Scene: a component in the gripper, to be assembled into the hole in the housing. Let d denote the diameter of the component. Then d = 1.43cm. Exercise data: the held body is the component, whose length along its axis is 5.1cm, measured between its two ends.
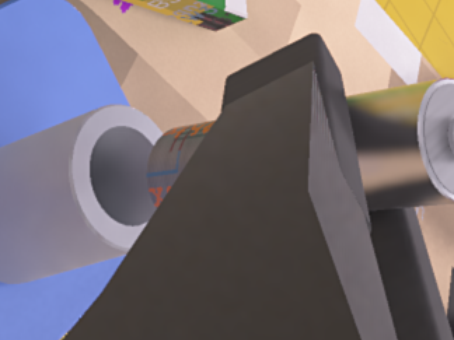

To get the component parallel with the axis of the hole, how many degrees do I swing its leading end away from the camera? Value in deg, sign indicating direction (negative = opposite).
-8
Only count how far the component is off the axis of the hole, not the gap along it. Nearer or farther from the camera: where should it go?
farther
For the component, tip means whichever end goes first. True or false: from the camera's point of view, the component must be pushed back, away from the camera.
True
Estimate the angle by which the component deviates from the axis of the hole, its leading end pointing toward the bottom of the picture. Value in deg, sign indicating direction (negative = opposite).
-7
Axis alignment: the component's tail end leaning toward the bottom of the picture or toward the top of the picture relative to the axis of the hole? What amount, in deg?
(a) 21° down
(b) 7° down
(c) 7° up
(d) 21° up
b
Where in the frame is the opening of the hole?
(128, 175)
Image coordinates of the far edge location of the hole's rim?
(161, 164)
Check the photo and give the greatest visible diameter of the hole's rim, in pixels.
102 px
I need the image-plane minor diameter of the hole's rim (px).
73 px
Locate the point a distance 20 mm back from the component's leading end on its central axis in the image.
(277, 162)
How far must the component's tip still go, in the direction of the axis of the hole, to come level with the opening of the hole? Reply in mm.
13.5 mm
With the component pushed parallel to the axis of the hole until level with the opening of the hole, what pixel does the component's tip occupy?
(121, 195)
